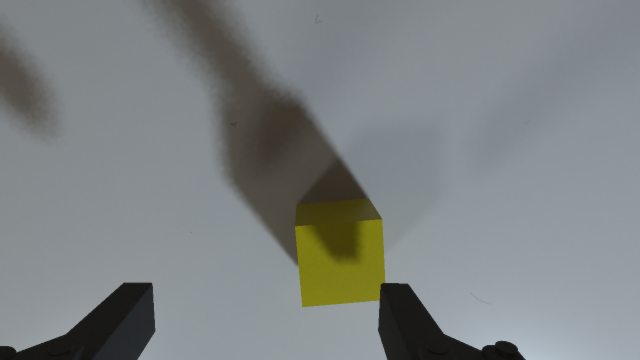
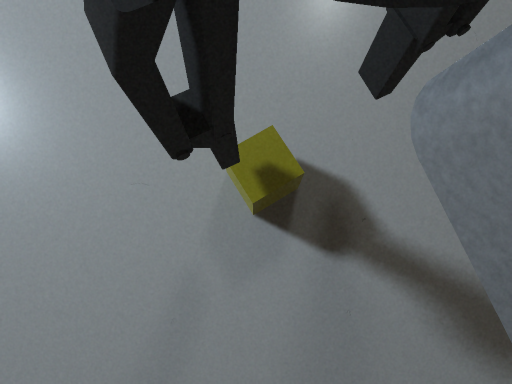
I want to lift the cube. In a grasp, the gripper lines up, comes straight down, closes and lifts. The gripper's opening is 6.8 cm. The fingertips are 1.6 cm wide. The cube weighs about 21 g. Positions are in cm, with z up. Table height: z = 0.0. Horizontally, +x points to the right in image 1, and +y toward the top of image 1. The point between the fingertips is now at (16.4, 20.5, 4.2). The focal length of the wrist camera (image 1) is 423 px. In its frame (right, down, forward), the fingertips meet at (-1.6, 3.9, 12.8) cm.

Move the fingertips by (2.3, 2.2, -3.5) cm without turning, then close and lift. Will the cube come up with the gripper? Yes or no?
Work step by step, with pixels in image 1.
Open fingertips: (245, 207) and (425, 209)
Their height above the table: 0.7 cm
Way in: clear.
The fingers overlap it by 2.2 cm from their tips.
Width at the pads: 2.8 cm
Once gripped, the pads press on it head-on.
Weight: about 21 g
Center of mass: (338, 248), 1.2 cm horizontally from the middle of where it's gripped
The pads can hold that.
Answer: Yes

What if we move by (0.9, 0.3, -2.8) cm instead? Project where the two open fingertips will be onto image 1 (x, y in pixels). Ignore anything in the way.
(204, 263) and (389, 264)

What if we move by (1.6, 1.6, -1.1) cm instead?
(212, 243) and (424, 245)

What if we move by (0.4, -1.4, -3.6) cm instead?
(198, 294) and (371, 295)

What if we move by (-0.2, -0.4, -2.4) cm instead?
(172, 284) and (361, 285)

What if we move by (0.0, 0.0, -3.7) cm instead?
(187, 261) and (362, 262)
